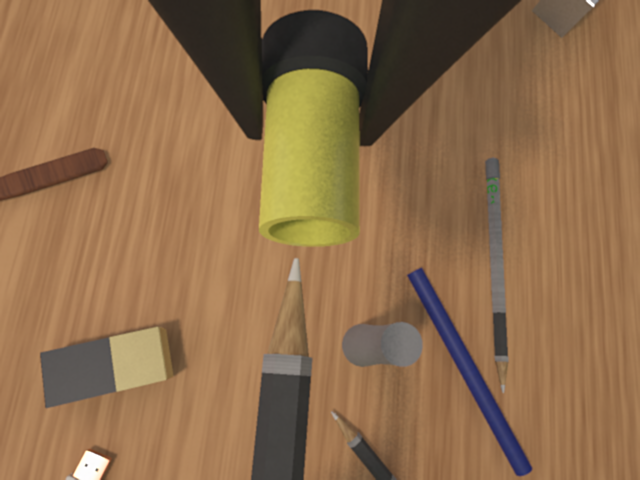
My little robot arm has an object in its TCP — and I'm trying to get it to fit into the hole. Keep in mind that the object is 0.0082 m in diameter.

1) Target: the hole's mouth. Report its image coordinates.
[309, 232]
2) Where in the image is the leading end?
[296, 258]
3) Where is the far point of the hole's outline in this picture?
[308, 244]
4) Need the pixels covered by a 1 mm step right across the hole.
6.8
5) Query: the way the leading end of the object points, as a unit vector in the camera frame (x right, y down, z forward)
[0.07, -0.95, 0.30]
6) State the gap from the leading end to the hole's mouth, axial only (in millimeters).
0 mm
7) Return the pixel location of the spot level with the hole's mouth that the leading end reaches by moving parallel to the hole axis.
[296, 256]
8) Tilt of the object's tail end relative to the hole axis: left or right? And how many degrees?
left, 3°
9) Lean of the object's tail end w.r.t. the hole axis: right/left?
left
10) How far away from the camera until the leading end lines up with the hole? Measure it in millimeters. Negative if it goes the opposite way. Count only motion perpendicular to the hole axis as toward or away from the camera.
-14
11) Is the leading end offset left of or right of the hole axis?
left
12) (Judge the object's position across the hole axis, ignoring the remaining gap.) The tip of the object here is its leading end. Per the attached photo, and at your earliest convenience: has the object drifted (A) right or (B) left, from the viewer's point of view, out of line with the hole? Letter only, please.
B
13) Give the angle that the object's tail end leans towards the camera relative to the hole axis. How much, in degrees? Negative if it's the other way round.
0
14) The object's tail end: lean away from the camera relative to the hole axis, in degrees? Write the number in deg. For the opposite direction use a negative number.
0
